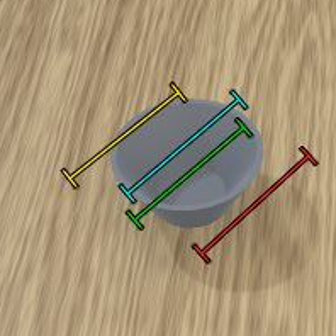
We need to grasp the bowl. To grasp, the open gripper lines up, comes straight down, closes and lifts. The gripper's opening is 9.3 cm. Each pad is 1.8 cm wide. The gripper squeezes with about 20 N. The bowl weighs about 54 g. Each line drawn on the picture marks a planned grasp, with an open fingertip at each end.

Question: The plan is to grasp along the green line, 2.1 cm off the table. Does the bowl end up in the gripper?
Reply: Yes.
